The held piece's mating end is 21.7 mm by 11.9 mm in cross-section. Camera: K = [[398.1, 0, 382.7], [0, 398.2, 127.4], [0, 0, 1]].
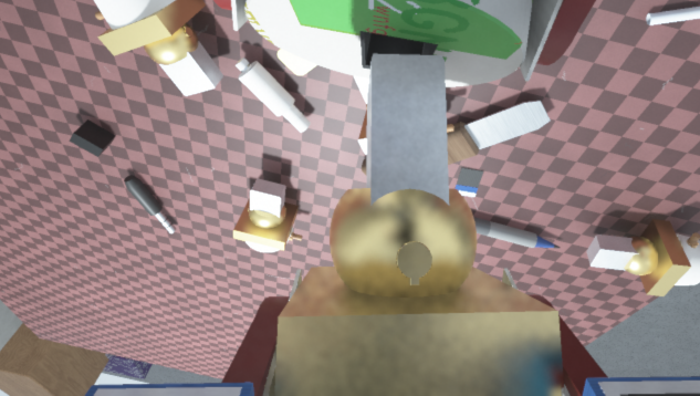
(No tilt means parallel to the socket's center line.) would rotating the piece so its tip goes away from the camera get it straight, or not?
no

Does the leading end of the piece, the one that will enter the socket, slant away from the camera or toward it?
away

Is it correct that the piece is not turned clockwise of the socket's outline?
No

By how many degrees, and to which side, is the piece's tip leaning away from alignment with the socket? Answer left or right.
10 degrees, left

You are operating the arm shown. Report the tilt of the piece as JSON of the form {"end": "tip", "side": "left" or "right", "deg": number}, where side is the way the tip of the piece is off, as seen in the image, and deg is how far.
{"end": "tip", "side": "left", "deg": 10}

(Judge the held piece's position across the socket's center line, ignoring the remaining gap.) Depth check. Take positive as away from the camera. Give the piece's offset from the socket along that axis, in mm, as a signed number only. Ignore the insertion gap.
-3.6

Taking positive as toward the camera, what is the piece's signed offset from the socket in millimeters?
+3.6 mm

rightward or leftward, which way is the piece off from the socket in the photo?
rightward

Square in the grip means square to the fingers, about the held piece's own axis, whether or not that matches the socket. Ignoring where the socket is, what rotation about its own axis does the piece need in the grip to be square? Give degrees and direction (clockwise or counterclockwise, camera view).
3° counterclockwise

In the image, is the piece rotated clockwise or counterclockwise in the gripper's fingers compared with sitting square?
clockwise

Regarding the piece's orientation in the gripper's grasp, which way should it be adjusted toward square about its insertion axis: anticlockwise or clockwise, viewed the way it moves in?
Anticlockwise
